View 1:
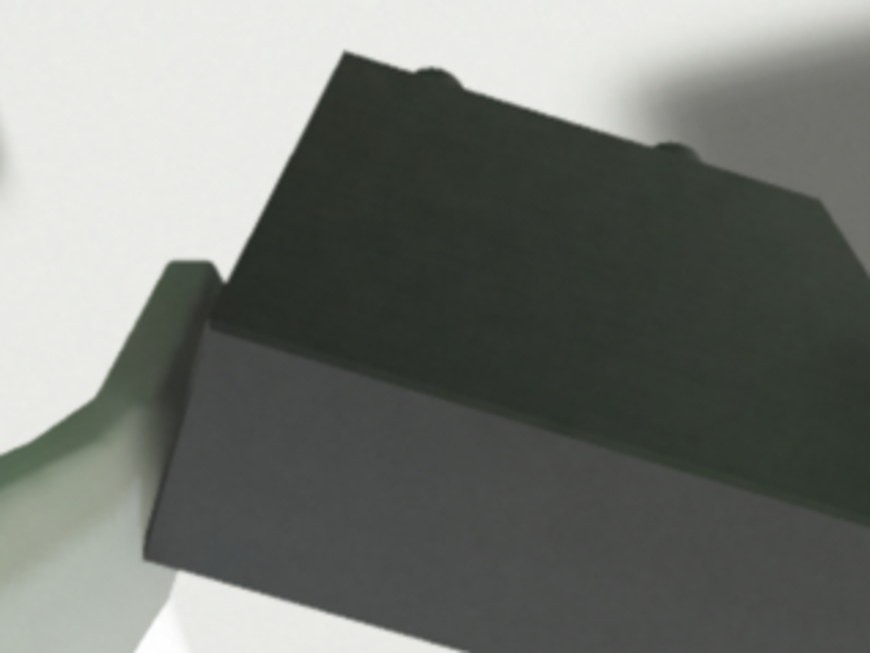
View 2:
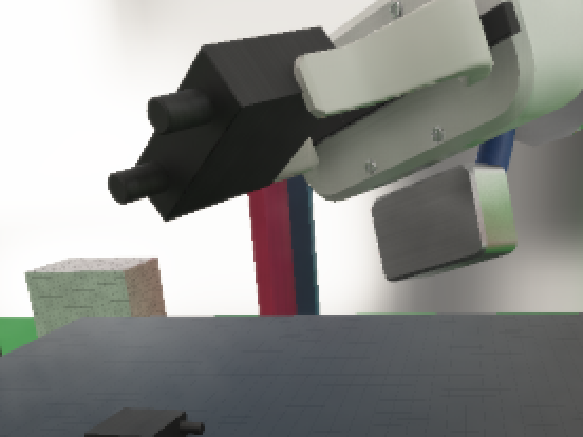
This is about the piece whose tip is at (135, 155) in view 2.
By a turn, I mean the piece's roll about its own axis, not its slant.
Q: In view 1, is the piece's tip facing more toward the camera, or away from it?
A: Away
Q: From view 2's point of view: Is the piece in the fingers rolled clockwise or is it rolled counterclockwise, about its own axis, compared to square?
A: Counterclockwise
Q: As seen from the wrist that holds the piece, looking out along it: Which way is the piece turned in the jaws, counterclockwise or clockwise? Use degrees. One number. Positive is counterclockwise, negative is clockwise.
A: -17
